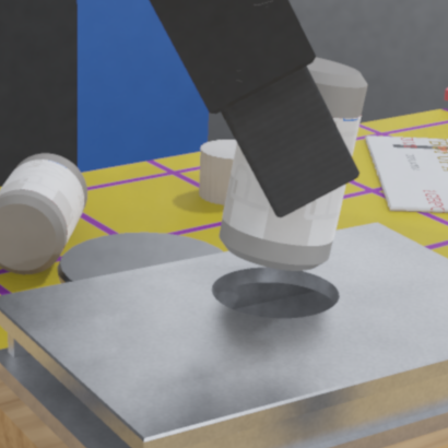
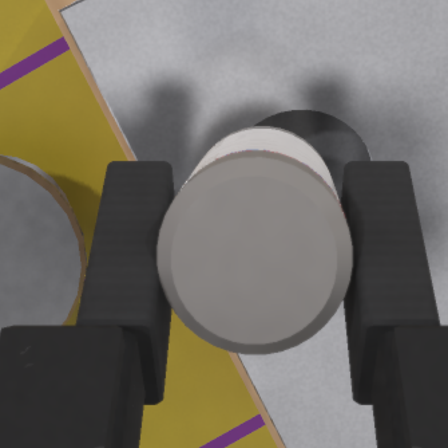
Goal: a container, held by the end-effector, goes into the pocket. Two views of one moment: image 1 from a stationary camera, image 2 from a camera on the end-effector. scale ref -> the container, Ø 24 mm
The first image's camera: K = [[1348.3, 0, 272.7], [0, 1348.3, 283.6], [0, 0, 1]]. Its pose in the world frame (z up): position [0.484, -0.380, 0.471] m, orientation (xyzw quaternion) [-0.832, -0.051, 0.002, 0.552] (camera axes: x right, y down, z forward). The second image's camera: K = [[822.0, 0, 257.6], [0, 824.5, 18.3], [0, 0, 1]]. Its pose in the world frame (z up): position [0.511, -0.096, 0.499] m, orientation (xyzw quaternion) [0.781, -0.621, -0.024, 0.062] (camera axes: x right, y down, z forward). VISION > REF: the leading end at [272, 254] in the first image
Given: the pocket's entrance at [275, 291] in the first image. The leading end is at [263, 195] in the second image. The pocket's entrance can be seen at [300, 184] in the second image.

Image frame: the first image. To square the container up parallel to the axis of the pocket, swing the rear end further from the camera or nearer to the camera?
Nearer
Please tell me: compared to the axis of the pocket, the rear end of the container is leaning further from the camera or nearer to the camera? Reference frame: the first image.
Further
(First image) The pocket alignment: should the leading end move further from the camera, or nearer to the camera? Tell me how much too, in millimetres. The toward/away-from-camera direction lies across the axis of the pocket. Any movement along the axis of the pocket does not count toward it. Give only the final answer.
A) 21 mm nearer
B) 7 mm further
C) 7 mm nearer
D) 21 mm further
C
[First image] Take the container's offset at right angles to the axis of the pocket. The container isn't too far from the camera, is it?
Yes, it is.
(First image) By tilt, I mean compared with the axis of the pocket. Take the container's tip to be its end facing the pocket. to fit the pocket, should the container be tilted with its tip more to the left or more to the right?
right
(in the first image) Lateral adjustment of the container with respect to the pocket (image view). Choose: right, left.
Right
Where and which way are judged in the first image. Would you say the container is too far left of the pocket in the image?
Yes
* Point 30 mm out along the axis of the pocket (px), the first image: [283, 155]
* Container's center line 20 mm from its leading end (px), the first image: [291, 164]
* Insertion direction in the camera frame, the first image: [-0.05, 0.92, 0.39]
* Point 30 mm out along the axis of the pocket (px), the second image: [319, 253]
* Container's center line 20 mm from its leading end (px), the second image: [259, 220]
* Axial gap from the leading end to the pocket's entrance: 6 mm
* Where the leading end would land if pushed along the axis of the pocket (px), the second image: [261, 184]
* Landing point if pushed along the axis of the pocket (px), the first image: [270, 278]
